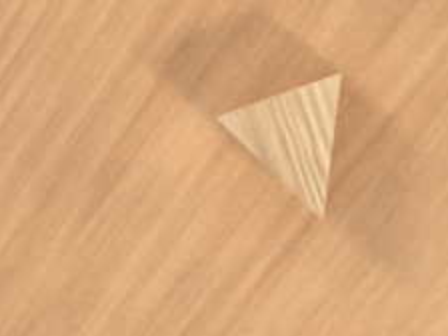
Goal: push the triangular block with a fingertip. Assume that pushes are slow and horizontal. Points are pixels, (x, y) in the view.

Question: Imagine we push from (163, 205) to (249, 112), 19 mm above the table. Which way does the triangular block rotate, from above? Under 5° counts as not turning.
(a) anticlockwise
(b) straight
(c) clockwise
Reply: c
